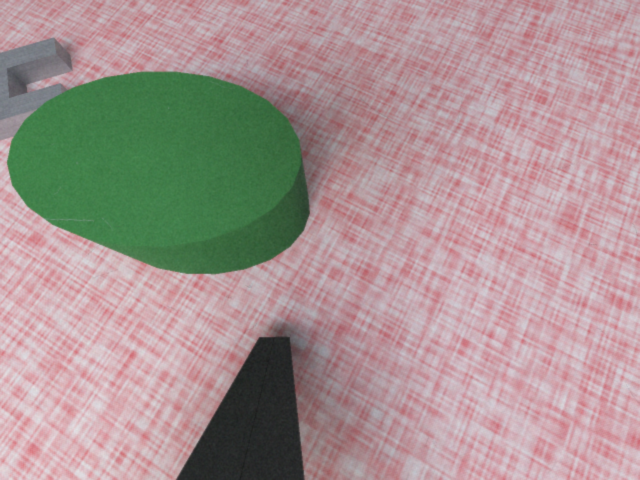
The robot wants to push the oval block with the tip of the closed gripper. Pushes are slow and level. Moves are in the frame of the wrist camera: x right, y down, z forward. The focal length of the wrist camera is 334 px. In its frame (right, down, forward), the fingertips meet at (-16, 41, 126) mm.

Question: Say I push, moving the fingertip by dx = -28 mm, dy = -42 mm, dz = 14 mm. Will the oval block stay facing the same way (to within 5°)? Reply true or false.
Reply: true

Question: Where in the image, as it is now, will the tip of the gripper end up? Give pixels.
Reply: (214, 235)

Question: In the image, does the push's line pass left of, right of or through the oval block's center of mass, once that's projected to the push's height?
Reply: Through it
